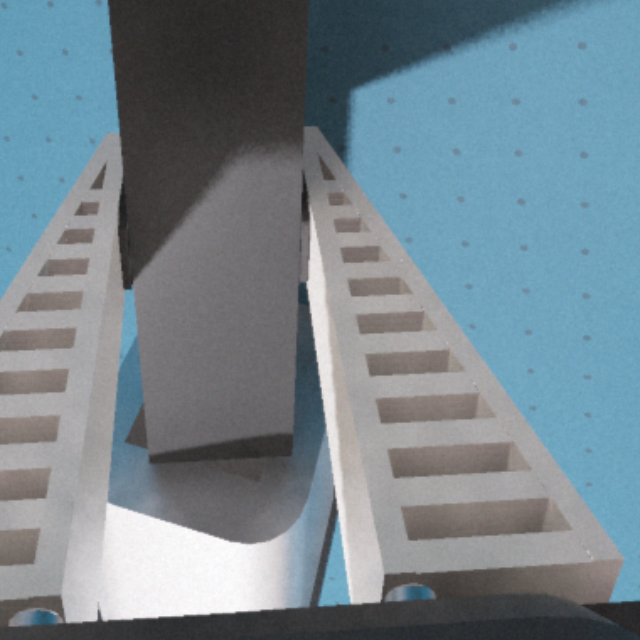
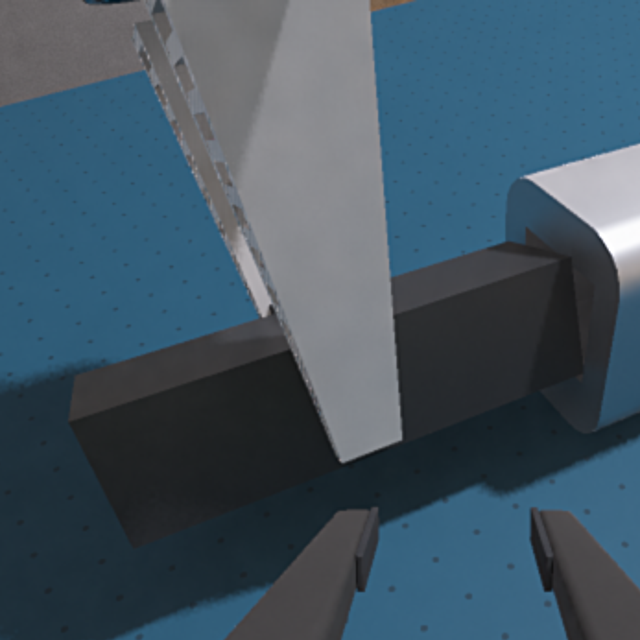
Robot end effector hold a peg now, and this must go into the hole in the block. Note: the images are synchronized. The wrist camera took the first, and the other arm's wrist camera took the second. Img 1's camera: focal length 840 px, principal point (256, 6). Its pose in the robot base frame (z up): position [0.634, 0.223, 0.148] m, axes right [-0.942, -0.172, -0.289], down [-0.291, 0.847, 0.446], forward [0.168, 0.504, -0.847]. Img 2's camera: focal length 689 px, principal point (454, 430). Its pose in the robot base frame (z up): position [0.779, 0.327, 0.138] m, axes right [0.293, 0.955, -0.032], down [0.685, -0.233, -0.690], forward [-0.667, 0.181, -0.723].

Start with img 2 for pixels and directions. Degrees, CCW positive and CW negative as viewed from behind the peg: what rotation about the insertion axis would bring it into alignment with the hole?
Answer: -20°
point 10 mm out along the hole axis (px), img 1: (213, 369)
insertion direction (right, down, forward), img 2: [0.89, -0.35, 0.30]
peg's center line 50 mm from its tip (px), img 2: (361, 369)
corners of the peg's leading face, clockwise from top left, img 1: (155, 345), (280, 339), (292, 455), (149, 463)
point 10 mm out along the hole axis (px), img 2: (519, 317)
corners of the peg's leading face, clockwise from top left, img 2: (508, 240), (571, 256), (584, 373), (524, 343)
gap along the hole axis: 2 mm
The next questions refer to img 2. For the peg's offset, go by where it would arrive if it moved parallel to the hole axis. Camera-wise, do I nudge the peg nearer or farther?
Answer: nearer
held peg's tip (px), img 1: (219, 397)
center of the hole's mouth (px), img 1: (214, 400)
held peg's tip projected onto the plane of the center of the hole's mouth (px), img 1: (219, 402)
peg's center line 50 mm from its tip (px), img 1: (214, 221)
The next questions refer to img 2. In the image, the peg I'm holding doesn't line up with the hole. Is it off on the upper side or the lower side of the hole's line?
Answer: upper
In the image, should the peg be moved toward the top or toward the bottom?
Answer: Bottom
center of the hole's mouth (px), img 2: (554, 305)
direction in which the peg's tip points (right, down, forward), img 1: [0.00, 0.88, 0.47]
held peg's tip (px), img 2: (545, 304)
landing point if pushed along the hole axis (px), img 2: (551, 302)
